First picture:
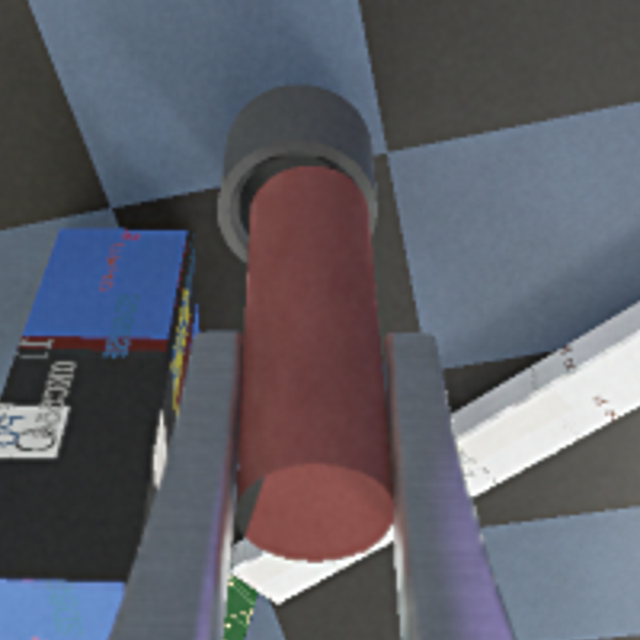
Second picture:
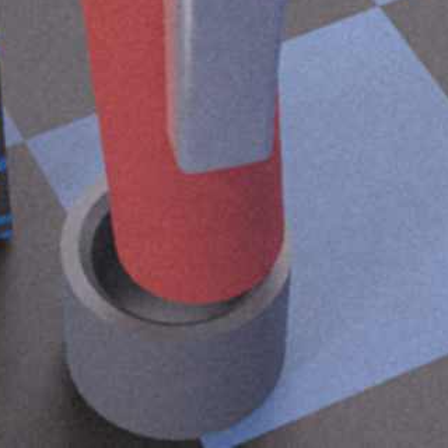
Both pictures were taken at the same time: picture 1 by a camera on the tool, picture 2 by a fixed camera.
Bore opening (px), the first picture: [297, 213]
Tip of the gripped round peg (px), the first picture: [309, 216]
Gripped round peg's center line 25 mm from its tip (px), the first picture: [311, 333]
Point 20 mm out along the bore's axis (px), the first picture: [294, 293]
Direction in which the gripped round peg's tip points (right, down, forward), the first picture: [0.01, -0.72, 0.70]
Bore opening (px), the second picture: [176, 244]
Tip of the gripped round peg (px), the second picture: [199, 231]
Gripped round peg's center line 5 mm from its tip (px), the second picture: [197, 203]
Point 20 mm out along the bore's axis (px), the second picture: [177, 119]
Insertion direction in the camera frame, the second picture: [0.01, 0.65, 0.76]
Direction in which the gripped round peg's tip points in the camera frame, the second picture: [0.07, 0.62, 0.78]
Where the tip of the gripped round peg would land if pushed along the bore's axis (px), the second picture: [199, 255]
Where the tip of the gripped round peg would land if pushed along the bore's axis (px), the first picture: [309, 202]
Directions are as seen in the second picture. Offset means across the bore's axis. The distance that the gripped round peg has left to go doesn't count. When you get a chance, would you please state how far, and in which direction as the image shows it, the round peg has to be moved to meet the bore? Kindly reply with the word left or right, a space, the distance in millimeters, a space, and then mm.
left 2.3 mm
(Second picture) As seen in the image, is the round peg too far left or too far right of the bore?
Too far right
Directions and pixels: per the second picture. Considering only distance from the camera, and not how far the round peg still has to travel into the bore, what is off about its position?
It is too close to the camera
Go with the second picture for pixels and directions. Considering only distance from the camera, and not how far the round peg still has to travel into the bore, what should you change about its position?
Move it farther from the camera
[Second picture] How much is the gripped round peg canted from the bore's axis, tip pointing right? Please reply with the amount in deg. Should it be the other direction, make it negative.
4
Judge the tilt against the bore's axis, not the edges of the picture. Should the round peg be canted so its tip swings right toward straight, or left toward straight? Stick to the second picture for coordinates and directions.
Left
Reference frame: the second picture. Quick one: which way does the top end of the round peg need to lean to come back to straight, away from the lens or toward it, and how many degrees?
Away from the lens, 2°
